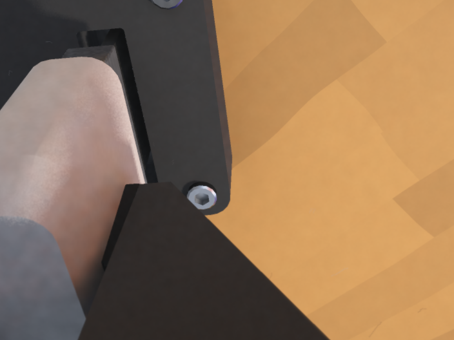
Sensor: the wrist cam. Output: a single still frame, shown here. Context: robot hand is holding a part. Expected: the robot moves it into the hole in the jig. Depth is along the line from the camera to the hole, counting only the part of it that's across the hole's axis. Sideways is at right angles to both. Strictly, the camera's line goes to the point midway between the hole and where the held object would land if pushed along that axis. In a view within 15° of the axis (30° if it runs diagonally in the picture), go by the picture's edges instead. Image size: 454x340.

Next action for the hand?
It's lined up and straight, so slide it straight in.
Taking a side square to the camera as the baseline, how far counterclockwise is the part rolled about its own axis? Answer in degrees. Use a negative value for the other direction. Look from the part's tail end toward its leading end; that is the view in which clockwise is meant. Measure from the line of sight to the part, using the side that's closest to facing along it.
30.4
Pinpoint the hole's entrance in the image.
[121, 119]
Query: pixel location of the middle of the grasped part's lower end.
[114, 138]
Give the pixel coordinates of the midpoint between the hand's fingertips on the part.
[86, 214]
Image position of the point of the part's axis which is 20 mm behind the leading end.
[87, 207]
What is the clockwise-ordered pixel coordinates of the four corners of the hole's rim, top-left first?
[75, 32], [123, 27], [160, 192], [120, 195]
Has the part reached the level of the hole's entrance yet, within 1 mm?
no
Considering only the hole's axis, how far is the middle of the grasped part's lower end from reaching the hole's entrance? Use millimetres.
6.5 mm
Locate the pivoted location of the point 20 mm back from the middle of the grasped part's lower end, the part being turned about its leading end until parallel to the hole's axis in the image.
[87, 207]
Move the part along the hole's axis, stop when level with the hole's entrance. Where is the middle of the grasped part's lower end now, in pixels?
[121, 120]
